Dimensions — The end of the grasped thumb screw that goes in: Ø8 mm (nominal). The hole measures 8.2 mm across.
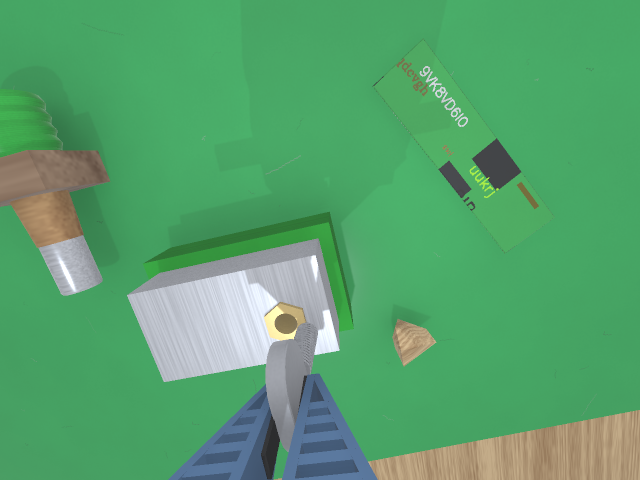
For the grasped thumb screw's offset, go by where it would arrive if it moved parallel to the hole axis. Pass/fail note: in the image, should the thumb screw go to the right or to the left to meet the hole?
To the left
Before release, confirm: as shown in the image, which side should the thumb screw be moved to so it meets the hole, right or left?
Left
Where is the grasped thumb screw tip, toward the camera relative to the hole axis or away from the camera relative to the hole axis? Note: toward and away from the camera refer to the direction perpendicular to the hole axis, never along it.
Away
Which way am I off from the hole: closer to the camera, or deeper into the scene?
Deeper into the scene.
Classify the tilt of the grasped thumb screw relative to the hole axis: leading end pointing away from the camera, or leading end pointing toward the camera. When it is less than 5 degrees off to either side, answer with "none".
none
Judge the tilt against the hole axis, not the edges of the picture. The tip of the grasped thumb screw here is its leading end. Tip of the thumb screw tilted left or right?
Right
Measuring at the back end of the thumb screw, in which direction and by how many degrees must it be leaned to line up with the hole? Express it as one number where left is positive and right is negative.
-3°
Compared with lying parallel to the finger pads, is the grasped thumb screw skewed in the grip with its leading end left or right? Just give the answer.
Right
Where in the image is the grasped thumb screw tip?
[307, 332]
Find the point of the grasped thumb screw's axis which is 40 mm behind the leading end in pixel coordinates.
[285, 423]
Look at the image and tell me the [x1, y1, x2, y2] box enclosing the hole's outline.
[274, 313, 297, 334]
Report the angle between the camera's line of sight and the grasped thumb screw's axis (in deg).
32 degrees
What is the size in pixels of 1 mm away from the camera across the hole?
2.5
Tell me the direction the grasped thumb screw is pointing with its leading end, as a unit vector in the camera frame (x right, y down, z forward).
[0.09, -0.25, 0.96]
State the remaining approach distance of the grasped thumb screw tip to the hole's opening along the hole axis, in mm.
0.3 mm
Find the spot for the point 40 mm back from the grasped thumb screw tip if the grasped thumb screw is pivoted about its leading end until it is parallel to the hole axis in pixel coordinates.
[293, 424]
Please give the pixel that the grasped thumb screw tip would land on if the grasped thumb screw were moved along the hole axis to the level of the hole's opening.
[307, 331]
